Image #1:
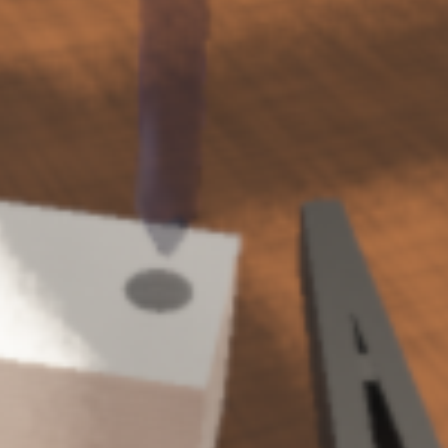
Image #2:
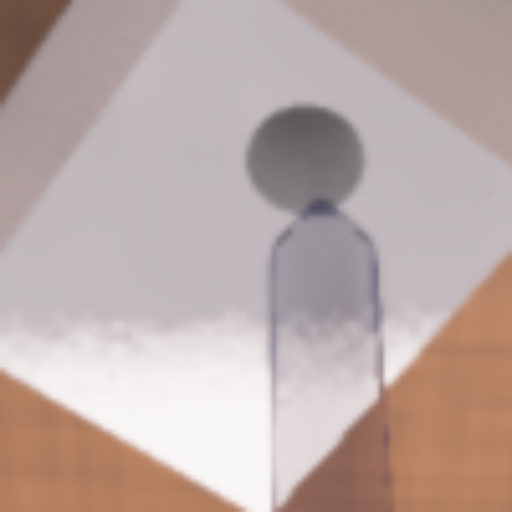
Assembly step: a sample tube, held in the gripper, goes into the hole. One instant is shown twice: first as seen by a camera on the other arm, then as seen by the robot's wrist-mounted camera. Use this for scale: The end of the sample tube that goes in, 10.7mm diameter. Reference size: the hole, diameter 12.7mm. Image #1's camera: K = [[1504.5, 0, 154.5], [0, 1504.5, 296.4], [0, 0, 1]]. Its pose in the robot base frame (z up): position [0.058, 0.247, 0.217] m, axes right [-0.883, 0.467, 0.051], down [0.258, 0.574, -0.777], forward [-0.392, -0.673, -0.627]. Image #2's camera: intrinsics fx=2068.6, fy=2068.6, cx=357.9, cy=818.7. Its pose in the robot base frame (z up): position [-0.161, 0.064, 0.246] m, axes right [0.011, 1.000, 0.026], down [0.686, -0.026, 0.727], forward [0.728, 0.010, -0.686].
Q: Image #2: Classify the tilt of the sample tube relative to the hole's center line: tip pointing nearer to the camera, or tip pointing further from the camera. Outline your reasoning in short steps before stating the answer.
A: Tip at (321, 209)
30 mm back along its center line: (327, 389)
If it were straight, that would be at (326, 381)
The difference has a component of 9.1 px further from the camera
At about 9.08 px/mm, that's 9.1 / 9.08 = 1.0 mm
Its tail end leans asin(1.0 / 30) = 2° that way, so its tip points nearer to the camera
Final answer: Nearer

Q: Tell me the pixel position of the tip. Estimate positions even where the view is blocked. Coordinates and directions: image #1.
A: (166, 251)

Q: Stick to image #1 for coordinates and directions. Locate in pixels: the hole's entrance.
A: (158, 290)

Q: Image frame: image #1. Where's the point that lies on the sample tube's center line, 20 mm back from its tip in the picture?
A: (169, 158)

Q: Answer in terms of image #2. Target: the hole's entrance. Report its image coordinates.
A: (305, 161)

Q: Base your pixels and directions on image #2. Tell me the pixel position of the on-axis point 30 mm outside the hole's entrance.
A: (308, 321)

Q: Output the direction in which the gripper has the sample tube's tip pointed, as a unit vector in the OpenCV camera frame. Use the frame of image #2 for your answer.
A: [-0.03, -0.75, 0.66]

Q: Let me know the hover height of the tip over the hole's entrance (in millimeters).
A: 9.9

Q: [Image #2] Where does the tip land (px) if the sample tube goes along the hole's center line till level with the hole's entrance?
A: (320, 160)

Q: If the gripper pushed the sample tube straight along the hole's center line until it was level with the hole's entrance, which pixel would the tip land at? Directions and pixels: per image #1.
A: (163, 295)
